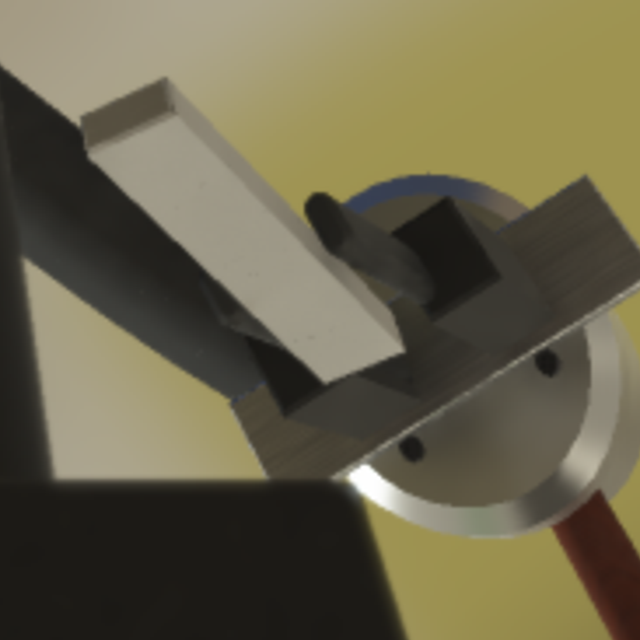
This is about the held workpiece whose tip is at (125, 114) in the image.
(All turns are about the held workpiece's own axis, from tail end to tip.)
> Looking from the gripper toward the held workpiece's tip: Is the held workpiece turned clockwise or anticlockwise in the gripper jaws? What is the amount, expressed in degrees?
anticlockwise, 10 degrees

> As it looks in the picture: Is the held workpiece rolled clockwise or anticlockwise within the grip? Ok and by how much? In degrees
clockwise, 10 degrees

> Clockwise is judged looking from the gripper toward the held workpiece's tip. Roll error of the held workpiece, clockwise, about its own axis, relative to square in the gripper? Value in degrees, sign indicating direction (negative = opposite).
-10

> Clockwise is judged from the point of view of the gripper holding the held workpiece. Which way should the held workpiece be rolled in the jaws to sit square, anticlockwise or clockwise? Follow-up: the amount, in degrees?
clockwise, 10 degrees
